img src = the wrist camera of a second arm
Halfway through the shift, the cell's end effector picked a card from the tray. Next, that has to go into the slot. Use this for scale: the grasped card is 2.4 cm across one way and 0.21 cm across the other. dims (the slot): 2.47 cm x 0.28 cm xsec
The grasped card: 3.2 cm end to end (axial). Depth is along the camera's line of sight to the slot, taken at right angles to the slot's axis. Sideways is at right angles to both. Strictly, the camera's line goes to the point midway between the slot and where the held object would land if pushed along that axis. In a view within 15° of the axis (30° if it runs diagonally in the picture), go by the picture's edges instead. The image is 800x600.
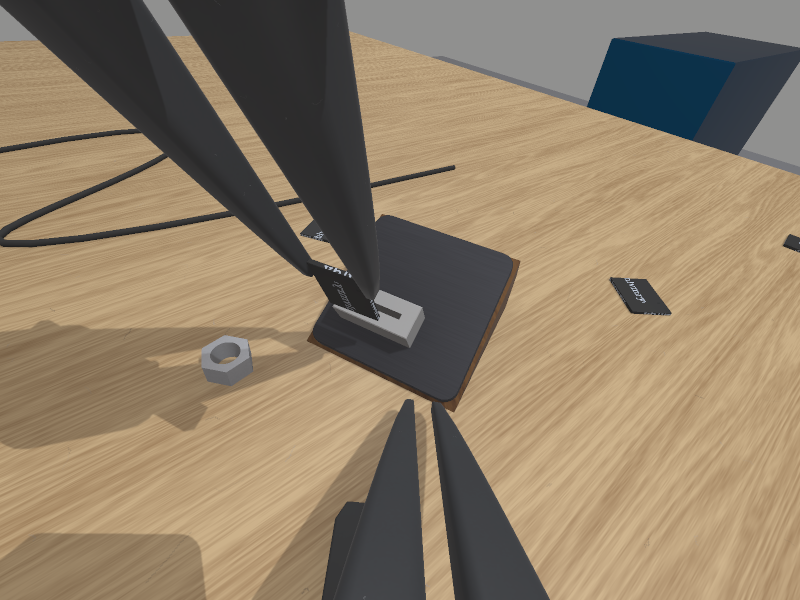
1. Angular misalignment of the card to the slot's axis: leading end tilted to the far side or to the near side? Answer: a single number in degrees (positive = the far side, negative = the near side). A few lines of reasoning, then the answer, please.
Leading end at (354,309)
30 mm back along its center line: (336,272)
If it were straight, that would be at (333,279)
The difference has a component of 4.3 px to the far side
At about 2.34 px/mm, that's 4.3 / 2.34 = 1.8 mm
Its back end leans asin(1.8 / 30) = 3° that way, so its leading end points to the near side
=> -3
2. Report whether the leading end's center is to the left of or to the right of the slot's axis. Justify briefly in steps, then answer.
Leading end at (354,309), slot at (376,306)
Gap along the axis ≈ 6.7 mm
Pushed straight in, it lands at (358,315)
Its miss has a component of 19.7 px left
Scale that way ≈ 2.23 px/mm
Offset = 19.7 / 2.23 = 8.8 mm
=> Left
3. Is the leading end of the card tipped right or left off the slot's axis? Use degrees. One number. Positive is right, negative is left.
-4
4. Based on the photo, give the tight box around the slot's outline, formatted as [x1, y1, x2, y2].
[351, 294, 402, 319]
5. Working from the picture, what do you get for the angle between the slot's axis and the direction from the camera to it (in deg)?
26°
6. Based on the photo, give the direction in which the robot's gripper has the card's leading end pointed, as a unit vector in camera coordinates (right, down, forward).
[0.12, 0.48, 0.87]
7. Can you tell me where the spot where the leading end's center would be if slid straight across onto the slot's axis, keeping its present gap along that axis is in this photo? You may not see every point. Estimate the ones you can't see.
(373,300)
